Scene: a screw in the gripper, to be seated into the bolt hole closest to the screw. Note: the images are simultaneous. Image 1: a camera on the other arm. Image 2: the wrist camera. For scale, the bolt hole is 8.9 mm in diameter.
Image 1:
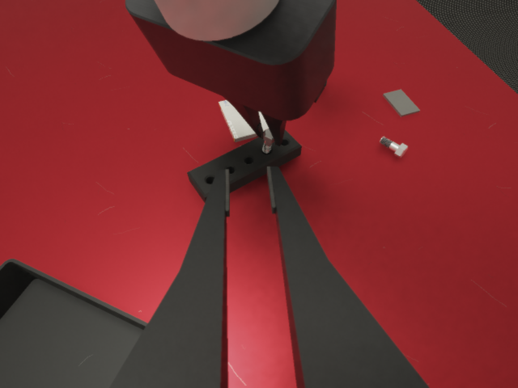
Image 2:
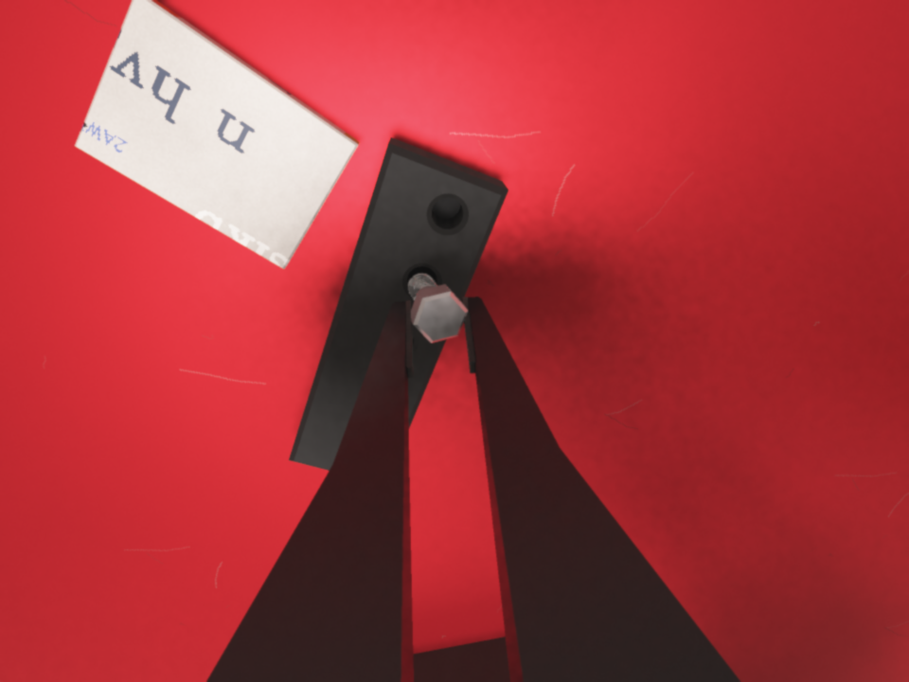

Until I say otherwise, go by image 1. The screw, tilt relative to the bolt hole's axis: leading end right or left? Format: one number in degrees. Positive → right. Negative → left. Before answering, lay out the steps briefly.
Leading end at [266, 150]
20 mm back along its center line: [270, 137]
If it were straight, that would be at [266, 135]
The difference has a component of 3.9 px right
At about 1.07 px/mm, that's 3.9 / 1.07 = 3.6 mm
Its back end leans asin(3.6 / 20) = 10° that way, so its leading end points left
Answer: -10

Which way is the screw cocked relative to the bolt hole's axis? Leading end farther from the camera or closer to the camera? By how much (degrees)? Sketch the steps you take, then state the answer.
If it were straight, the screw would be seen about 42° from end-on
It's seen about 38° from end-on
Its back end leans 42 - 38 = 4° closer to the camera, so its leading end points farther from the camera
Answer: 4° farther
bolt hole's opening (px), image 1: [266, 150]
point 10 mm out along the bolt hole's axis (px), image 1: [266, 143]
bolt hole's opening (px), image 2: [422, 282]
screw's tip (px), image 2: [420, 285]
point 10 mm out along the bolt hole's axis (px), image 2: [422, 294]
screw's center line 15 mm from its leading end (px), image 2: [431, 303]
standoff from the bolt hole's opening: 0.9 mm
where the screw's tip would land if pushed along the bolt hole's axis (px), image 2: [420, 284]
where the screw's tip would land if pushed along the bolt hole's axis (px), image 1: [266, 150]
